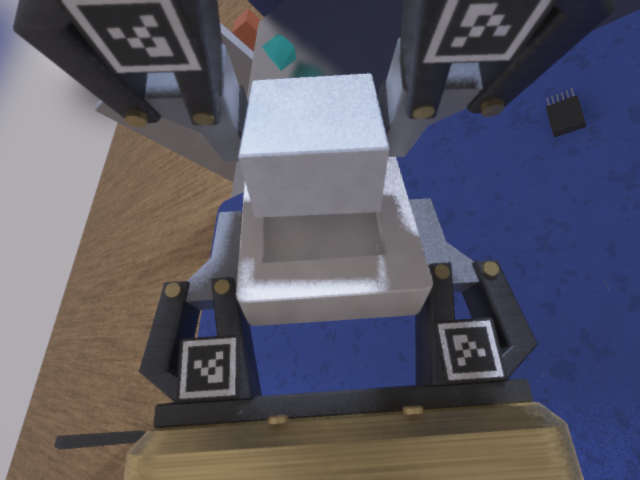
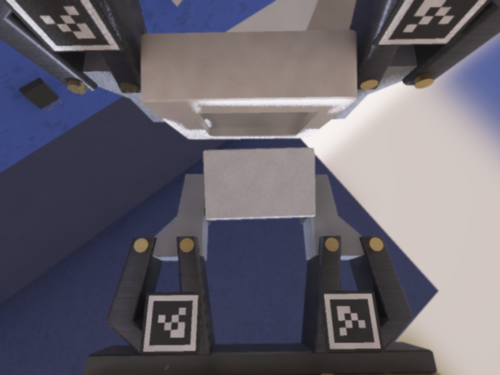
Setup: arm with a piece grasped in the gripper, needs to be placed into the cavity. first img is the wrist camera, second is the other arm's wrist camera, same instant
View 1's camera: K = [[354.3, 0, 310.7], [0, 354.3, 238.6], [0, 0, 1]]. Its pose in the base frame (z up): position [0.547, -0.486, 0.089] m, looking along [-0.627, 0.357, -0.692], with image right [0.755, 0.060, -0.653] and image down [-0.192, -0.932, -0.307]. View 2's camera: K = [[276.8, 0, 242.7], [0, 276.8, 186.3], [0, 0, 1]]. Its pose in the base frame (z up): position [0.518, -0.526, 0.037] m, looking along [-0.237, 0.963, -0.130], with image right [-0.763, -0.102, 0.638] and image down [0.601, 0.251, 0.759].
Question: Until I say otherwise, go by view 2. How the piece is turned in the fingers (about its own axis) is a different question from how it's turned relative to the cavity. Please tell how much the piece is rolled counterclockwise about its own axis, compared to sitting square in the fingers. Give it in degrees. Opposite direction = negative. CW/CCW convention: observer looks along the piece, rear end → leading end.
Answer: 0.0
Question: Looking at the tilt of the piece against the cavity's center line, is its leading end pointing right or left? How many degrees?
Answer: Left, 1.0°
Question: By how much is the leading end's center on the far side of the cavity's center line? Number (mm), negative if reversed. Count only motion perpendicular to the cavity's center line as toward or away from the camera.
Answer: 8.3
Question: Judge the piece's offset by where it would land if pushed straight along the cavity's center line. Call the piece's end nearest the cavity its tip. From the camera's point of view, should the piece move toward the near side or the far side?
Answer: Toward the near side.
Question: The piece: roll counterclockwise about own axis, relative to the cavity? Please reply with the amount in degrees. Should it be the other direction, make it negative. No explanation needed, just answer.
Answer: -2.6
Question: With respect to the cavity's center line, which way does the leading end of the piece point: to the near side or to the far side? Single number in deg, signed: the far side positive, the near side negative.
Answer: -2.3
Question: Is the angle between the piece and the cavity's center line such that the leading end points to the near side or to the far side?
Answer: Near side
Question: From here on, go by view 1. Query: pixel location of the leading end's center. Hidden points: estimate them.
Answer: (316, 174)
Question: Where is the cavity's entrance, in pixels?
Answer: (320, 211)
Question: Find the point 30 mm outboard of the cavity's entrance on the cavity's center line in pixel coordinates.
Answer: (318, 135)
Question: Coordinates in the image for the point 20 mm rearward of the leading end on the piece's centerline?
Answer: (312, 118)
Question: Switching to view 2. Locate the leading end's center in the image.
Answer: (255, 152)
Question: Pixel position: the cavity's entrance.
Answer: (253, 126)
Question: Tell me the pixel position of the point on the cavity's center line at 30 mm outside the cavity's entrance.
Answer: (254, 209)
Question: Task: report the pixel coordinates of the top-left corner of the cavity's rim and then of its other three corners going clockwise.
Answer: (191, 113), (319, 111), (296, 134), (209, 135)
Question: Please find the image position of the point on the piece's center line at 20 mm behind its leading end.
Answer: (256, 204)
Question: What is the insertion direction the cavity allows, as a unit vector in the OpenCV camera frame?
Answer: [-0.01, -1.00, -0.01]
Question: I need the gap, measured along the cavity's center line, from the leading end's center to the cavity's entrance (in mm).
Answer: 8.7 mm
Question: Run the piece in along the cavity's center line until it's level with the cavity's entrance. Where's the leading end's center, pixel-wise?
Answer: (255, 130)
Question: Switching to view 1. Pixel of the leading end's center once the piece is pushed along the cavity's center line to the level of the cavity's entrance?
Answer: (316, 192)
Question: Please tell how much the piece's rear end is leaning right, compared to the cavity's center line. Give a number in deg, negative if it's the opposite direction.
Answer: -1.1
